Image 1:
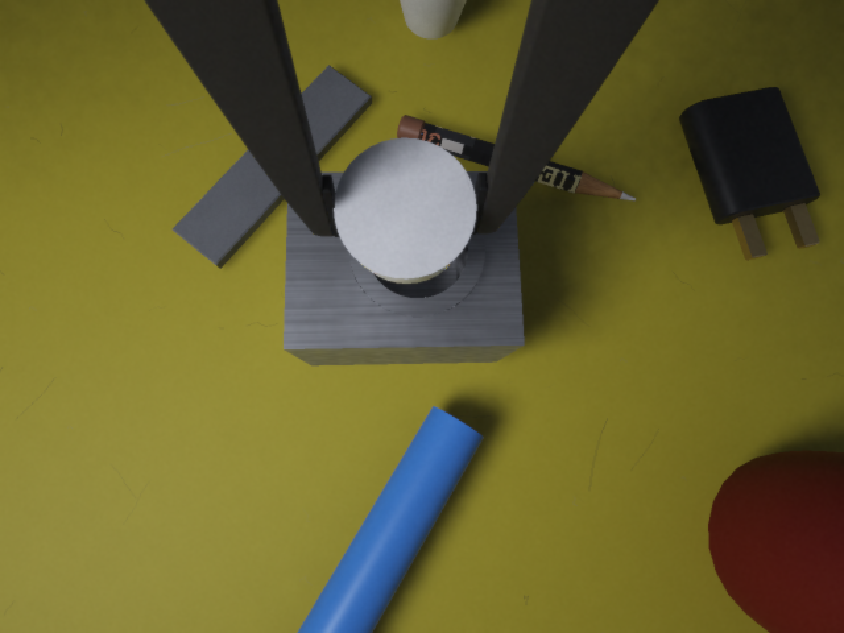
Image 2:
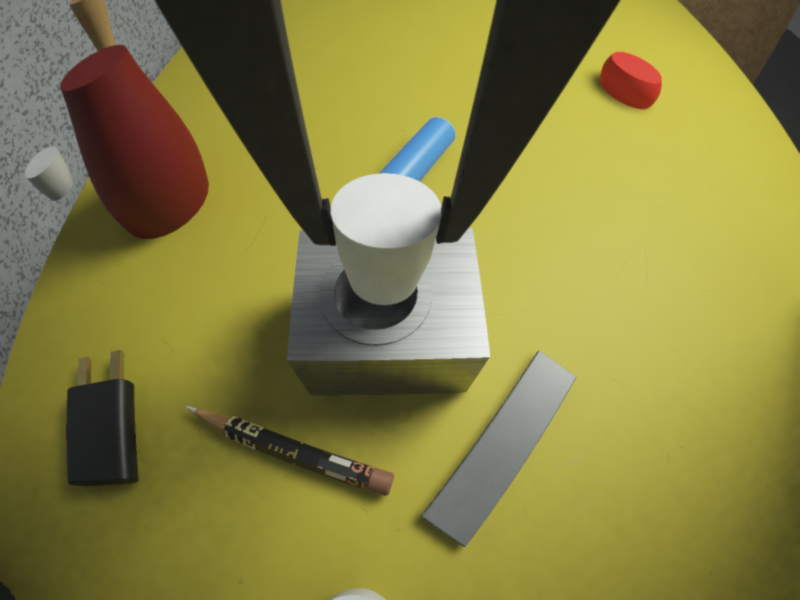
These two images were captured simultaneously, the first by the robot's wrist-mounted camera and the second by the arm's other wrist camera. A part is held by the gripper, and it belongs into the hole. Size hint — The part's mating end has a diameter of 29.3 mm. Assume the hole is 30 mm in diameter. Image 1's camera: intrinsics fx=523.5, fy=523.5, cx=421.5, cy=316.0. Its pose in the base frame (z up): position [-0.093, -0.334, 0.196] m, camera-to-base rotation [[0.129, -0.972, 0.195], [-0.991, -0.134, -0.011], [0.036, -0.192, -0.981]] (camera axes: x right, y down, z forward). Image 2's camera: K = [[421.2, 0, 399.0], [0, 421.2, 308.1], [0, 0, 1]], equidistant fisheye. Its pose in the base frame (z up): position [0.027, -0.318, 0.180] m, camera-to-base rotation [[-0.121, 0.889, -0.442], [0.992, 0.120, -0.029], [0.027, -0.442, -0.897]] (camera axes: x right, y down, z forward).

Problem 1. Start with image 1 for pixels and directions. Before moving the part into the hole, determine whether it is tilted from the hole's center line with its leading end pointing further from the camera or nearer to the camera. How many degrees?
8° further

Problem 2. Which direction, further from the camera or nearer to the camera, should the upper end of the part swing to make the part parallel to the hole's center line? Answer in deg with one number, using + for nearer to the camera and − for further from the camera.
-8

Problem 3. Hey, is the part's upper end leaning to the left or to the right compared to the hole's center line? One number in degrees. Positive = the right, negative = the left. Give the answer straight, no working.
-1
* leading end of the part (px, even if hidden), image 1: (407, 237)
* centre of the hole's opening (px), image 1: (417, 248)
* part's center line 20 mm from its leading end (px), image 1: (406, 220)
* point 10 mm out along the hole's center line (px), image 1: (418, 237)
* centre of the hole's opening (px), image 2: (375, 291)
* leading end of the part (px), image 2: (383, 276)
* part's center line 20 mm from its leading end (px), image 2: (385, 235)
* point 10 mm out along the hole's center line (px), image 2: (375, 276)
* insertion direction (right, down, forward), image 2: [-0.03, 0.44, 0.90]
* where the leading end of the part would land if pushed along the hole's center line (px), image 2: (383, 290)
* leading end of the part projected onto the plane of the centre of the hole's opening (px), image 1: (407, 249)

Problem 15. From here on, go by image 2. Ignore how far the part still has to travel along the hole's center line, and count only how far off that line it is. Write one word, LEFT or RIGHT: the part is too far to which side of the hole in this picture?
RIGHT
